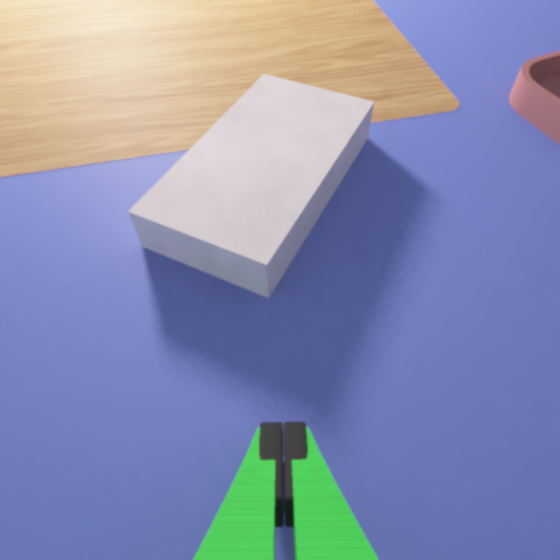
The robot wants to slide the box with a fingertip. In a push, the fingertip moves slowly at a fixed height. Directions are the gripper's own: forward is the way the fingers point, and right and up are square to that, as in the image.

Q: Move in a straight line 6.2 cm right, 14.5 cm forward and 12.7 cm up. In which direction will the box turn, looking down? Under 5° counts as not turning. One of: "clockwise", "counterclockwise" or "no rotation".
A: no rotation
